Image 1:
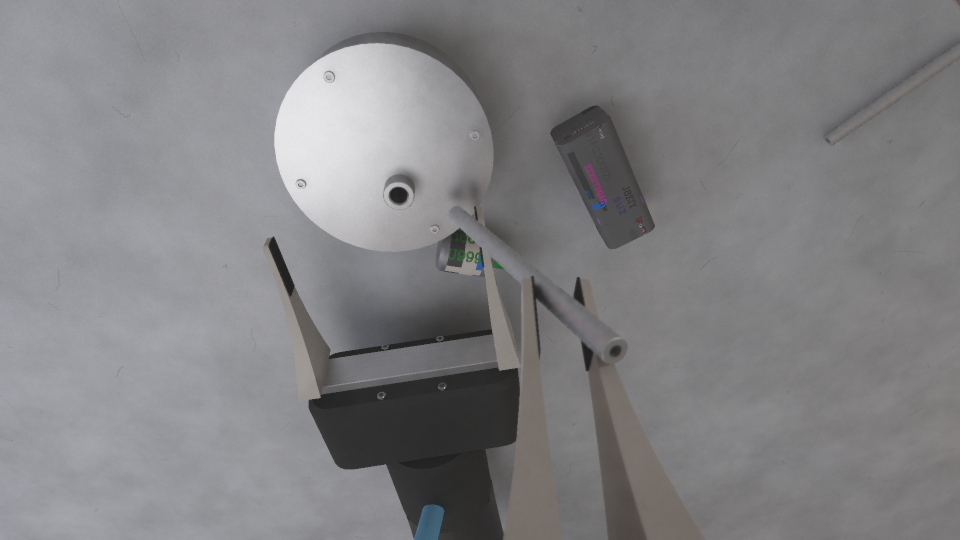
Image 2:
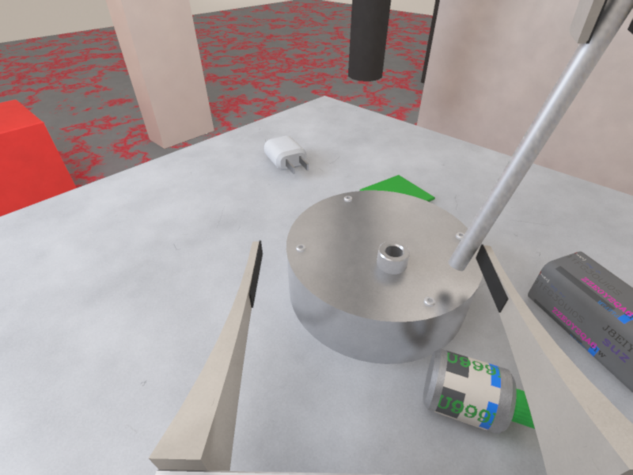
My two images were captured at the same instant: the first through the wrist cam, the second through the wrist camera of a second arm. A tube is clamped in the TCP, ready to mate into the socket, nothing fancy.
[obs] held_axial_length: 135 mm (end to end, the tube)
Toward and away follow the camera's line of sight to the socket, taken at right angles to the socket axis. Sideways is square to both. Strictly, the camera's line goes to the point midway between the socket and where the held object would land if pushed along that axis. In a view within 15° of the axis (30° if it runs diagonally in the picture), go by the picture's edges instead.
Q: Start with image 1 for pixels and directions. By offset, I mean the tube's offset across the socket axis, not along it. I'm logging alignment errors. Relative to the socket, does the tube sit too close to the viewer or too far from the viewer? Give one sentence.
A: It sits too far from the viewer.
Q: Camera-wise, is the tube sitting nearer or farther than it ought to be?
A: farther
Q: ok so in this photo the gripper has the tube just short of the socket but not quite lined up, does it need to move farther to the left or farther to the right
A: farther to the left
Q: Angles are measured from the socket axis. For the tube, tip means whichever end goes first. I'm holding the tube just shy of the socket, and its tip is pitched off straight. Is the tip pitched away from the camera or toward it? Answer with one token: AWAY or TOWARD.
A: AWAY
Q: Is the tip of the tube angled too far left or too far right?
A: Too far left
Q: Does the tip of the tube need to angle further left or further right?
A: Further right
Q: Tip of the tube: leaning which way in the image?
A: Left
